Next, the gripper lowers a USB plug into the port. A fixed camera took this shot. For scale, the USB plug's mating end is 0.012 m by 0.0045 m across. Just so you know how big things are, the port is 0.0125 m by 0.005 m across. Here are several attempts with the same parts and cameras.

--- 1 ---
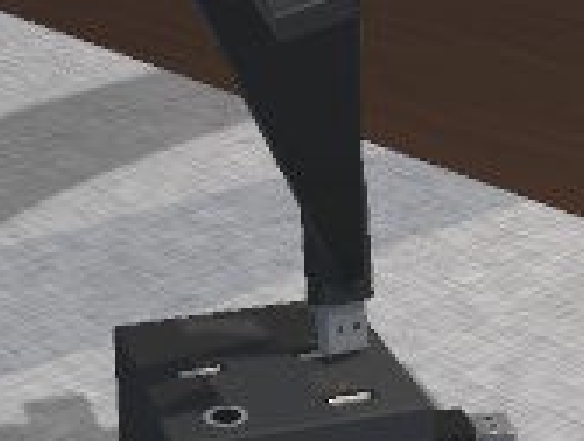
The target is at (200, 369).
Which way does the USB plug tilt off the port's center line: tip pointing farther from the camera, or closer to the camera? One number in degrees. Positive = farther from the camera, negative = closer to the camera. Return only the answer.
-16

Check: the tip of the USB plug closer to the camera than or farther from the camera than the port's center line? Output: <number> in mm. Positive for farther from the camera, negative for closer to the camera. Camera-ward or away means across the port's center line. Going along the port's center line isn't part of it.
+4.7
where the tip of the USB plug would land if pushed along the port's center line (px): (343, 357)

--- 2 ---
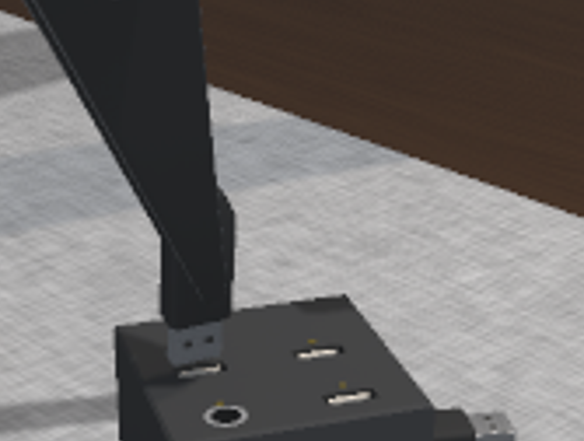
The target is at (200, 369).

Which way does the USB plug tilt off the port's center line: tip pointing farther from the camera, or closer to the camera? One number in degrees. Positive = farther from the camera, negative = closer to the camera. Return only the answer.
+11

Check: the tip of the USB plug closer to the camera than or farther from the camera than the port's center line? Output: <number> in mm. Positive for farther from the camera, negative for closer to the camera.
-1.0
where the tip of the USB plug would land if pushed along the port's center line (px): (194, 371)

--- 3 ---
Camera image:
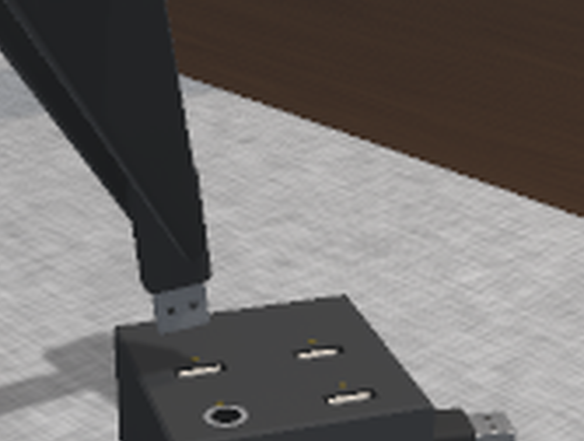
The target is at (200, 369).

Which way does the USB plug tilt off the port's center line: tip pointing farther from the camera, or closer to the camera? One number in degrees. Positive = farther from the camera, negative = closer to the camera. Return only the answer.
+5

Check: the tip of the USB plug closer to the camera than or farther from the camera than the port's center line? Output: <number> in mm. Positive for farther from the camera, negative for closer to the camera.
-0.9
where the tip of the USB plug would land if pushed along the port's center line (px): (185, 371)
